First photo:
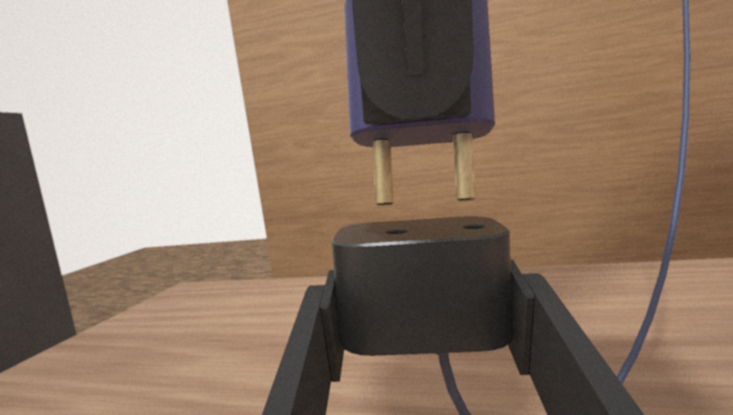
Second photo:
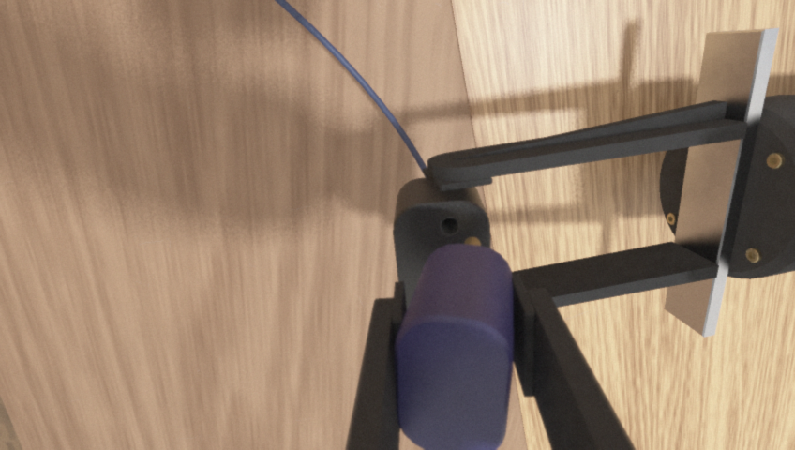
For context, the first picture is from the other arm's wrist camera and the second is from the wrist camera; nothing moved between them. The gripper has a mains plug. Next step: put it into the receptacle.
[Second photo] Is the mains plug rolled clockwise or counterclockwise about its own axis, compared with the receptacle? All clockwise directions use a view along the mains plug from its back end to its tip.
clockwise
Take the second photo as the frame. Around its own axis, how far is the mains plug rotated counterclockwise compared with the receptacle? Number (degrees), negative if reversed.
-5
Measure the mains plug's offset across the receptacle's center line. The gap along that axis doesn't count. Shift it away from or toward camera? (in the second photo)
Toward
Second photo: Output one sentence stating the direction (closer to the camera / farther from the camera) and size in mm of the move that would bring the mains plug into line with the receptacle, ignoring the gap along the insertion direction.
Move it 3.1 mm closer to the camera.
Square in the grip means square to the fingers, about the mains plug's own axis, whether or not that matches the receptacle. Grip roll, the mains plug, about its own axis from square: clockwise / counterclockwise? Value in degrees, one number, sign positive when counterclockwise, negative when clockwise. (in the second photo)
-5
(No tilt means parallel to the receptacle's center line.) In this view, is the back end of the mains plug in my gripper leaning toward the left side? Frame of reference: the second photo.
Yes
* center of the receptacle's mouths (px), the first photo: [434, 229]
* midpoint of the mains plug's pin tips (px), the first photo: [424, 202]
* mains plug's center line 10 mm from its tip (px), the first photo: [422, 160]
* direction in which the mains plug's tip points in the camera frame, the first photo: [0.05, 1.00, -0.04]
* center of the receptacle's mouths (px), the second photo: [451, 255]
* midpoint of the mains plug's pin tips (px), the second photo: [470, 273]
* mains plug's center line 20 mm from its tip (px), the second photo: [464, 312]
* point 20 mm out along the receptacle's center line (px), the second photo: [457, 290]
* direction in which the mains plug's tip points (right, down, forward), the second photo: [0.23, -0.38, 0.90]
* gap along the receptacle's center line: 7.4 mm
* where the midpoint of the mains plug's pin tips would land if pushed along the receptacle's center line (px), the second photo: [468, 262]
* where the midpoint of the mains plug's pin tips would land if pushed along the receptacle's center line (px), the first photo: [426, 233]
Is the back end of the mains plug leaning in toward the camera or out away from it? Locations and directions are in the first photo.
away
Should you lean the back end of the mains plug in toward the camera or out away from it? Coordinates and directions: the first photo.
toward
